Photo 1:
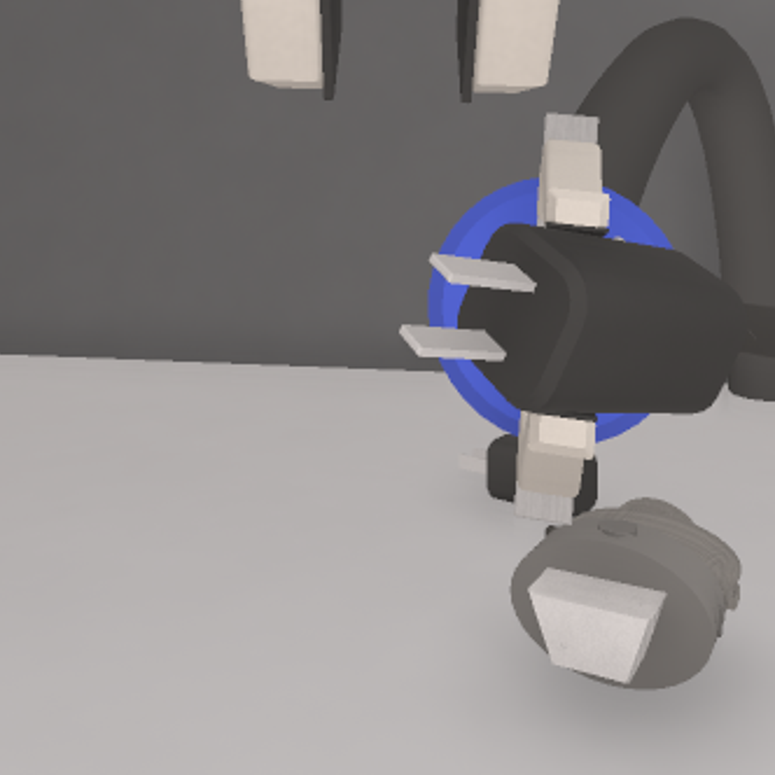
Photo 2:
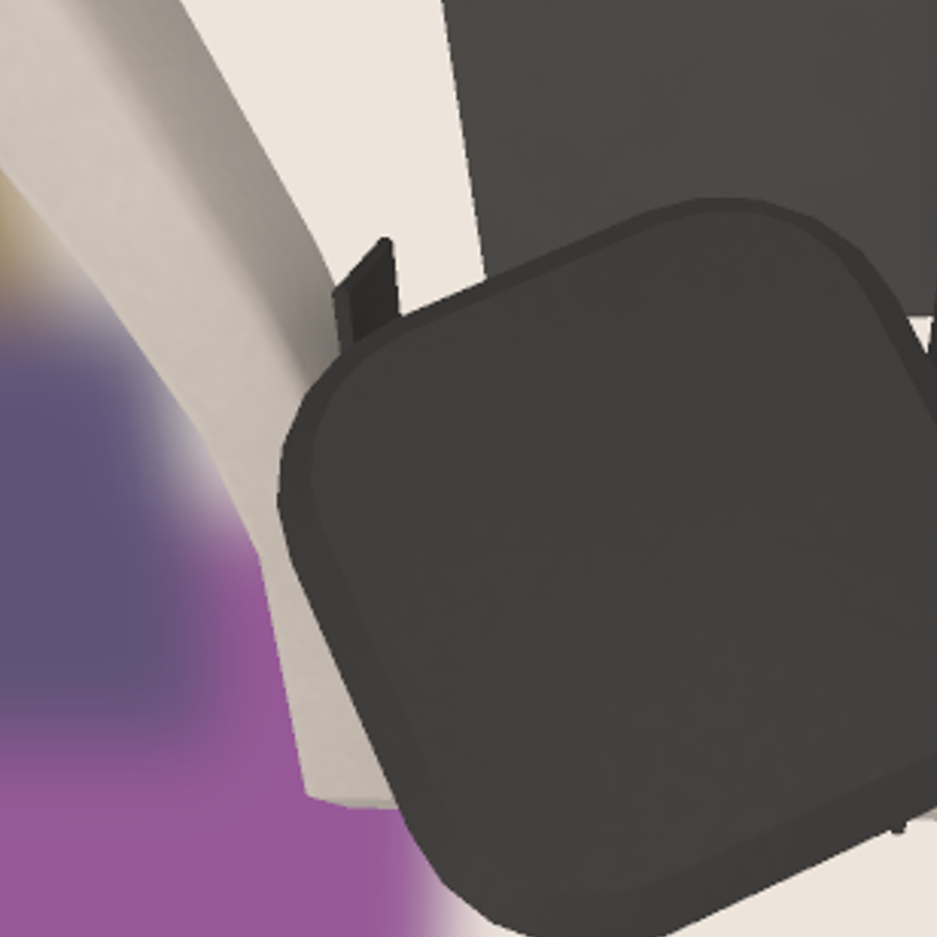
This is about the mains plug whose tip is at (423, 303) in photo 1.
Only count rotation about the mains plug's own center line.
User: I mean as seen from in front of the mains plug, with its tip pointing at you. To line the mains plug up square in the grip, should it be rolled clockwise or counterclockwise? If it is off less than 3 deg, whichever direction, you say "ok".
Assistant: counterclockwise

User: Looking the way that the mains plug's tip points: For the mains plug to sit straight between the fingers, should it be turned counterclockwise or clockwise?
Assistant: clockwise

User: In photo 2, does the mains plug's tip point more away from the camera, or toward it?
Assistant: away

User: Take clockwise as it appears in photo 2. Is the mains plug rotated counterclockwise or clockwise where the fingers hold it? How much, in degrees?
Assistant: 26 deg counterclockwise

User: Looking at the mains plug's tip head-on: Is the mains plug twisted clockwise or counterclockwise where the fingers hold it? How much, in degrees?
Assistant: 26 deg clockwise
